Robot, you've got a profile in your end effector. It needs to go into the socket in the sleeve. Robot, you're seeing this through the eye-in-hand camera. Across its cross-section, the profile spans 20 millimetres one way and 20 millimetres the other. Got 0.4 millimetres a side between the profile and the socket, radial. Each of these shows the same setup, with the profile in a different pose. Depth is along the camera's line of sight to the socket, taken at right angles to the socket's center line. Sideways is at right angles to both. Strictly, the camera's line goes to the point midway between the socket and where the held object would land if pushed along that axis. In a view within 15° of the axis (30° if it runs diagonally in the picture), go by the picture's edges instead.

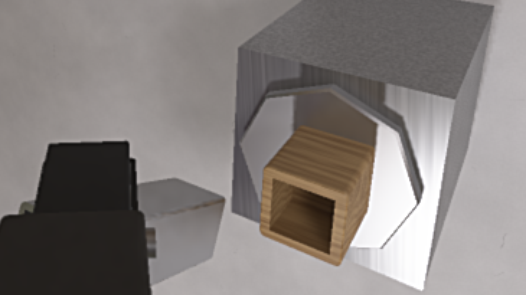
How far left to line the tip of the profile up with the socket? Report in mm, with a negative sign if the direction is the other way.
-25.8
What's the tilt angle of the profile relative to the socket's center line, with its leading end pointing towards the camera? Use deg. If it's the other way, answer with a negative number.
-24.0
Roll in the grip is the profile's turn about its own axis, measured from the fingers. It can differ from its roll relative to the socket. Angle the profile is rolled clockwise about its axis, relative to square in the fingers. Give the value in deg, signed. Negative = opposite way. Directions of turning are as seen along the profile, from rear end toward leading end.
0.2
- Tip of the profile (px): [191, 217]
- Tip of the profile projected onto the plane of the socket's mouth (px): [223, 182]

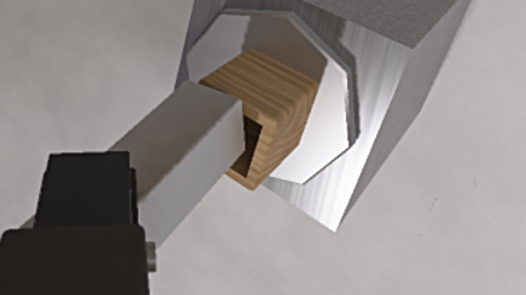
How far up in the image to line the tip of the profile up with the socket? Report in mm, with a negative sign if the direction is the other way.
-6.7
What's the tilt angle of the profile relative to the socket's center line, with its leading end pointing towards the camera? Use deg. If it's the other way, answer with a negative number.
9.9
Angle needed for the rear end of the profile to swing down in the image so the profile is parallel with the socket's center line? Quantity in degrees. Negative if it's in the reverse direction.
-6.1
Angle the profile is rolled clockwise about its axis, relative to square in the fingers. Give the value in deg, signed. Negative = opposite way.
0.2
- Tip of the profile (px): [214, 115]
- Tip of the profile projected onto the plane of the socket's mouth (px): [223, 108]

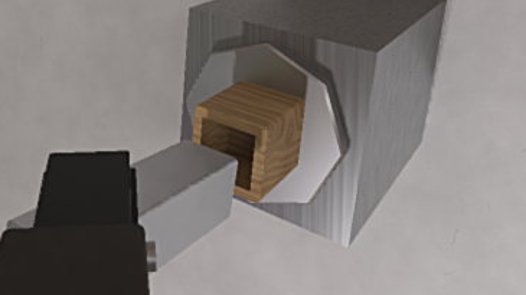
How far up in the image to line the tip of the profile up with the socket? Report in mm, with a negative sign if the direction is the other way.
2.4
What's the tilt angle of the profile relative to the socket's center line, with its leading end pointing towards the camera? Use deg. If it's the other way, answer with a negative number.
-5.3
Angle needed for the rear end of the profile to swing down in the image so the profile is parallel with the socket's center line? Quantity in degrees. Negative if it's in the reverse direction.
4.1
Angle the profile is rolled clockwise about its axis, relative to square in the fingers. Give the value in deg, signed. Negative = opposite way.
0.1
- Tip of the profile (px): [206, 178]
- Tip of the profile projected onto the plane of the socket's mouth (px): [233, 156]

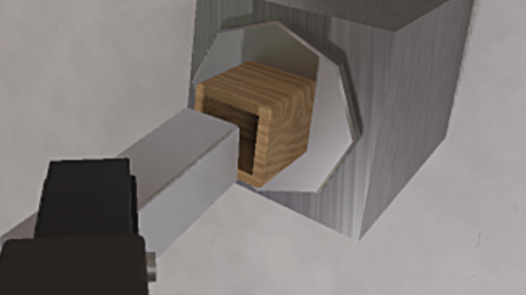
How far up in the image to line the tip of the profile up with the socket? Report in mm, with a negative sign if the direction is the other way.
-0.2
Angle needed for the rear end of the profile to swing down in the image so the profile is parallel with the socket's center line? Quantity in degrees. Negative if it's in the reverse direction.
-5.8
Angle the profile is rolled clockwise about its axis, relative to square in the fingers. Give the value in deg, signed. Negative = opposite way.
0.0
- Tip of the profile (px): [209, 144]
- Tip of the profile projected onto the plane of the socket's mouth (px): [227, 134]

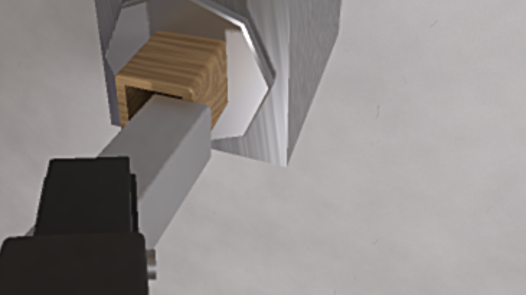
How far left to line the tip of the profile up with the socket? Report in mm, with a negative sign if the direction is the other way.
8.7
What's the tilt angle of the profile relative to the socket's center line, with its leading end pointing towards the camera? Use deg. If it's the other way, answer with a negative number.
-4.9
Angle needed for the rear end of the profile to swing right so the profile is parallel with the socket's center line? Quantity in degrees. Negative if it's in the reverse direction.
2.5
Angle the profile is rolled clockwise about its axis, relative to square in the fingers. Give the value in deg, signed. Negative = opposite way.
-0.8
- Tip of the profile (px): [181, 126]
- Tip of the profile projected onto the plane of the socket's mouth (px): [184, 122]
